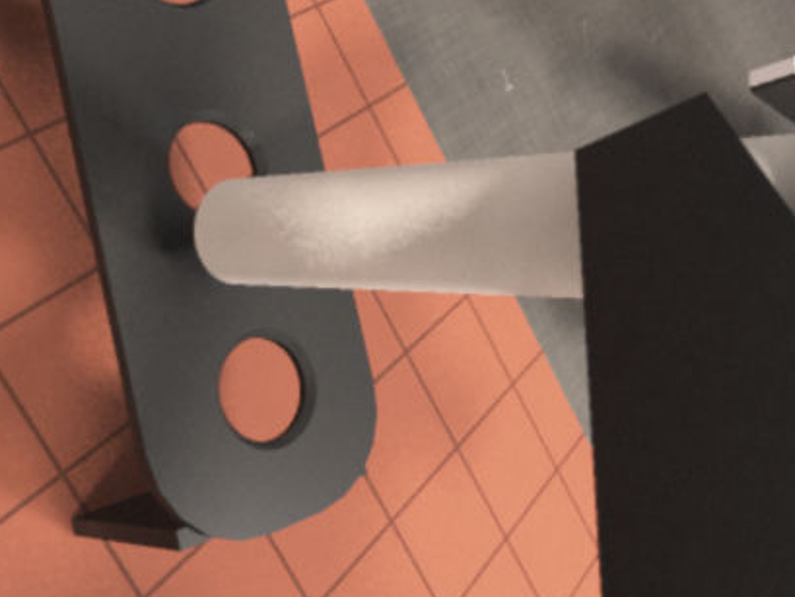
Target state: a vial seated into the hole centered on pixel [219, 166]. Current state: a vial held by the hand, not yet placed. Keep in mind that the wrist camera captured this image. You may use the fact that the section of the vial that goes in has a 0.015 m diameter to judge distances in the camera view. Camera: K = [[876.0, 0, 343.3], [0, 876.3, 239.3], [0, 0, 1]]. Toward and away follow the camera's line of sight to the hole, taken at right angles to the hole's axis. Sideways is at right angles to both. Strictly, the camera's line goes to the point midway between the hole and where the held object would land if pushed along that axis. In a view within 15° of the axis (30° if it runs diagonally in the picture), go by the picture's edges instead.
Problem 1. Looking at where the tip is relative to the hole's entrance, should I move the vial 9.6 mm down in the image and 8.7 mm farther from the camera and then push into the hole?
No. That move goes the wrong way. Tilt the vial's back end 13 degrees up in the image and 4 degrees closer to the camera, pivoting on its tip. Move the vial 9.6 mm up in the image and 8.7 mm farther from the camera. Then push it straight in.
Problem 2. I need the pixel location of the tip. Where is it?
[231, 231]
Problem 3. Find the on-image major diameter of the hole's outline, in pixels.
103
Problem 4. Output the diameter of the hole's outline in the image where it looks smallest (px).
83
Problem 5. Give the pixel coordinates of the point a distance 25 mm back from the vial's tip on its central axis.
[362, 229]
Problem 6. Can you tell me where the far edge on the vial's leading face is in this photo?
[263, 215]
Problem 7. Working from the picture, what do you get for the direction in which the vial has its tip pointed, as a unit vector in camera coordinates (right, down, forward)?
[-0.74, 0.01, 0.67]
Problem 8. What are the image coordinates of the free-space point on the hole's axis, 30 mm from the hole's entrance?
[339, 108]
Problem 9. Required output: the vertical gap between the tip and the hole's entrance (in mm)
8.3
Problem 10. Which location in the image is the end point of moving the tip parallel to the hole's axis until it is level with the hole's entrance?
[202, 242]
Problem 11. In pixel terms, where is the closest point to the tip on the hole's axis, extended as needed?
[248, 152]
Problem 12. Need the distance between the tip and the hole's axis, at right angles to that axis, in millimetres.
13.0
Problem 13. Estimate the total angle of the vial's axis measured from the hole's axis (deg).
13
